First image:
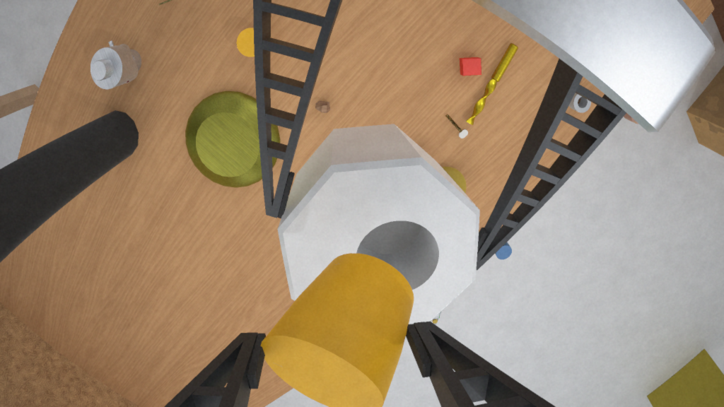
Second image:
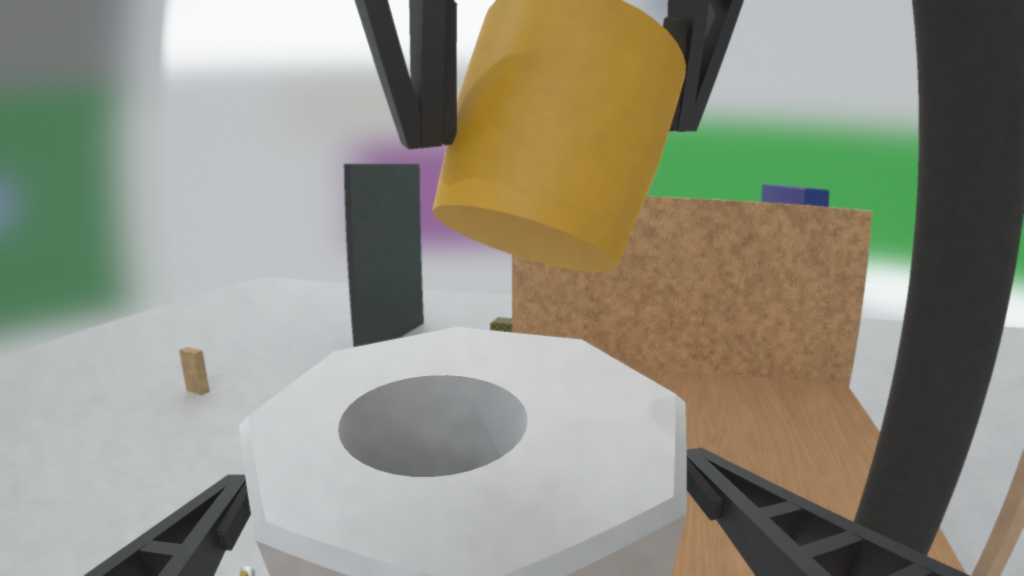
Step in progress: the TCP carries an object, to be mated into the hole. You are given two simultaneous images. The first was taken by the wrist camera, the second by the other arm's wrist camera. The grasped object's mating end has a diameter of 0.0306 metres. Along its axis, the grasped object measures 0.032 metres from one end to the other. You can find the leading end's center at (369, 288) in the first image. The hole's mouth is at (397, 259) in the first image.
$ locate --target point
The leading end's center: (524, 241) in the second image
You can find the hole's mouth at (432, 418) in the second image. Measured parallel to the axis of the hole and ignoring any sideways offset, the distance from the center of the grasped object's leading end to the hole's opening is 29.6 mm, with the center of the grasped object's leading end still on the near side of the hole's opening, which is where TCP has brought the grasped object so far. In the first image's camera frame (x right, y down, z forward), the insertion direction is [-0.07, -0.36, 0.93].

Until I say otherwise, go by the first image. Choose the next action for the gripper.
Swing the object's tail end 29 degrees to the right and 9 degrees toward the viewer, pivoting on its leading end. Move the object 10.9 mm to the right and 10.2 mm away from the viewer. Then guide it straight in.
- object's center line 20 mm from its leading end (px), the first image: (339, 342)
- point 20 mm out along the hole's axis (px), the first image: (406, 290)
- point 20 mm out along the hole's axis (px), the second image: (423, 303)
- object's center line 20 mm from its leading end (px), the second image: (563, 115)
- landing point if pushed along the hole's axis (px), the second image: (523, 424)
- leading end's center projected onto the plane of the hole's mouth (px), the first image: (363, 241)
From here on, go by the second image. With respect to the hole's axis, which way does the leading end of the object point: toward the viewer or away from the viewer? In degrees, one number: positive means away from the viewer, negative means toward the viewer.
-23
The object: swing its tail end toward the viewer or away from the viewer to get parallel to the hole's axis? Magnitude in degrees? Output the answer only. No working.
23 degrees toward
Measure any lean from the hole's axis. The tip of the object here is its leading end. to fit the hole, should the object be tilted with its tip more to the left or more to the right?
right
